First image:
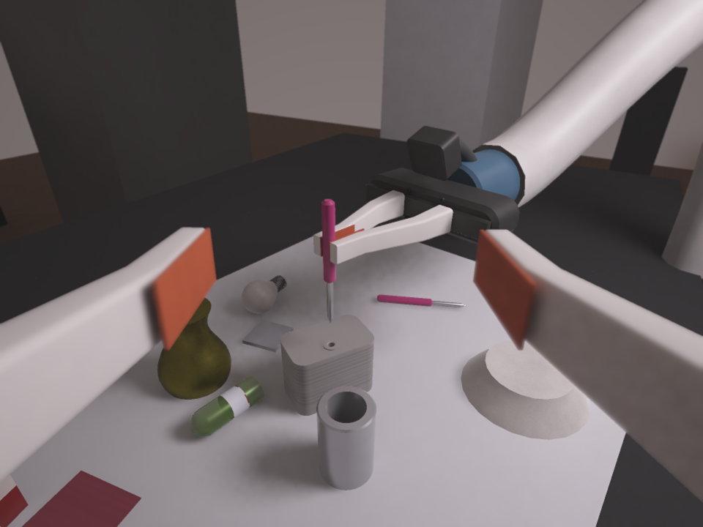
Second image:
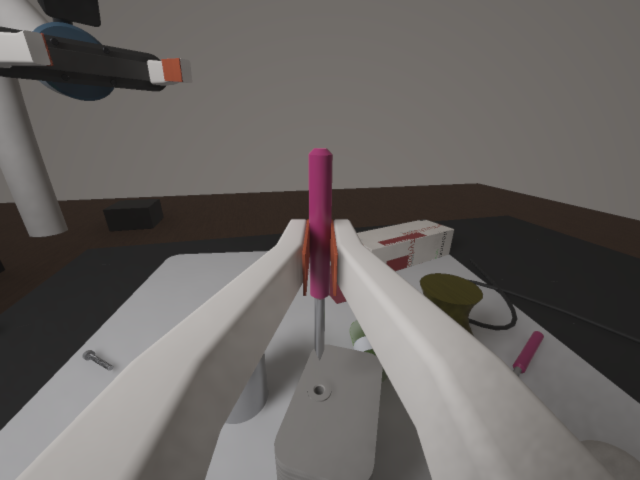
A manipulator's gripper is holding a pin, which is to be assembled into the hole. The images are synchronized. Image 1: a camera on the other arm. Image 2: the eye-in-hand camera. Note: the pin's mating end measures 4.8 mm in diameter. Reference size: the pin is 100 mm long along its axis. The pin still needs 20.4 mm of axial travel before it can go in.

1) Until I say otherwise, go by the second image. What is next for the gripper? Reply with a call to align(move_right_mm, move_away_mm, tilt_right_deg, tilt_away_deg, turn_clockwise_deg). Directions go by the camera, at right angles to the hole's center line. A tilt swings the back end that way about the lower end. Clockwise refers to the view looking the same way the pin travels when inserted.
align(0.0, 0.0, 0, 0, 0)
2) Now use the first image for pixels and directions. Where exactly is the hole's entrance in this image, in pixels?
(331, 344)
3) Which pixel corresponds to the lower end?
(330, 323)
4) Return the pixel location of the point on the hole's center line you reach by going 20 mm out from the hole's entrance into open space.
(330, 323)
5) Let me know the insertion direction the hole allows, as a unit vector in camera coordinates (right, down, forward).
[-0.01, 0.87, 0.49]
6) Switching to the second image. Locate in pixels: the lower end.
(319, 360)
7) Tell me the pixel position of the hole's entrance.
(319, 389)
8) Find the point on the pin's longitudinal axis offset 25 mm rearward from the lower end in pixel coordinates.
(319, 319)
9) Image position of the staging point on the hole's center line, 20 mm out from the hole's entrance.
(319, 360)
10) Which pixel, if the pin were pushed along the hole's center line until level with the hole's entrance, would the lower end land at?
(319, 389)
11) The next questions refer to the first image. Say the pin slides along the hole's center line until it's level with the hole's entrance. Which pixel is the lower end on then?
(330, 344)
